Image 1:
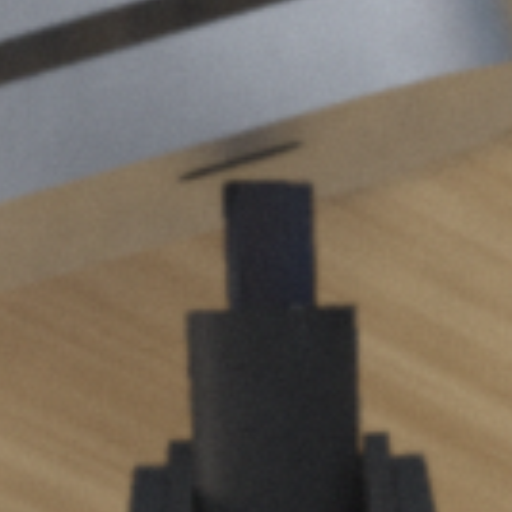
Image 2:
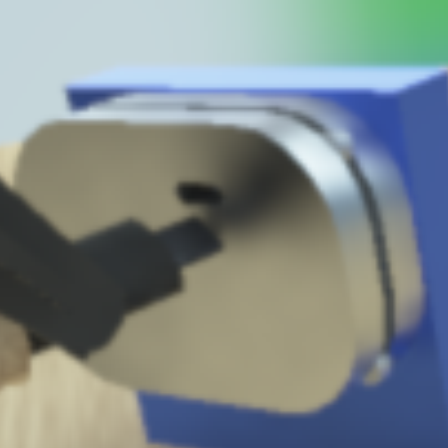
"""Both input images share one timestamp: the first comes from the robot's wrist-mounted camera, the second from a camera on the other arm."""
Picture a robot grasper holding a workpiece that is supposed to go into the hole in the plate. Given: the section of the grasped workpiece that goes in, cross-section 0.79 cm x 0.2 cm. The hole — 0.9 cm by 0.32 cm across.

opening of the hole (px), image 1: (240, 161)
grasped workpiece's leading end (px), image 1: (268, 181)
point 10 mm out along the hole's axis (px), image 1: (279, 296)
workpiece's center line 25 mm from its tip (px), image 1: (281, 503)
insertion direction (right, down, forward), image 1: [-0.28, -0.95, -0.11]
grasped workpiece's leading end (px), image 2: (209, 232)
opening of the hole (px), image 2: (199, 194)
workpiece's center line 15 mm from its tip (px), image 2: (121, 269)
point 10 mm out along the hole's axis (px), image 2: (150, 215)
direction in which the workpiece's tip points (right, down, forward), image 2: [0.72, -0.40, 0.57]
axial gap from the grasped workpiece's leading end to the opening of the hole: 1 mm
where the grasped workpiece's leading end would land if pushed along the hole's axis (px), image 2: (214, 230)
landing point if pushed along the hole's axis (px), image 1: (264, 167)

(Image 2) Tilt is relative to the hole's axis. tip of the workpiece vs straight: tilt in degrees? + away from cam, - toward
-14°

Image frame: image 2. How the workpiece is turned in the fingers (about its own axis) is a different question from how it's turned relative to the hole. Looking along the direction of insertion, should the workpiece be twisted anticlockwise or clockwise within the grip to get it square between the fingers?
anticlockwise

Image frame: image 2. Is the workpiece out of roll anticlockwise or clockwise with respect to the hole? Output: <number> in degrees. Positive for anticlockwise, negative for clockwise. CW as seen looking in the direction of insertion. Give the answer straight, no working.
-31

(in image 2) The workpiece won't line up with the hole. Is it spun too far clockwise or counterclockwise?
It's spun 31° too far clockwise.

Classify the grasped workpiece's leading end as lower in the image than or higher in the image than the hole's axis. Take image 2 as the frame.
lower

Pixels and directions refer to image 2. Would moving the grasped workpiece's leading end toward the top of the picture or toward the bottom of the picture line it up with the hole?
up

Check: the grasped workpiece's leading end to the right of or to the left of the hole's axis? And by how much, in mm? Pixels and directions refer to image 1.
right, 2 mm

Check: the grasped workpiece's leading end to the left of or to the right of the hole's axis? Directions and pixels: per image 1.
right

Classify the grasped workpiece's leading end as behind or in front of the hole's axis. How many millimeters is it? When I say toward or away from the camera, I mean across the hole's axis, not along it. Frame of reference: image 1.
behind, 5 mm

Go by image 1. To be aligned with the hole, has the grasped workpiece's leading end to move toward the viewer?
yes

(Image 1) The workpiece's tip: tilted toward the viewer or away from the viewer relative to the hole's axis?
toward

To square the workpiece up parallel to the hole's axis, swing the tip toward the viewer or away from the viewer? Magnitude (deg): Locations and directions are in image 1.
away, 3 deg
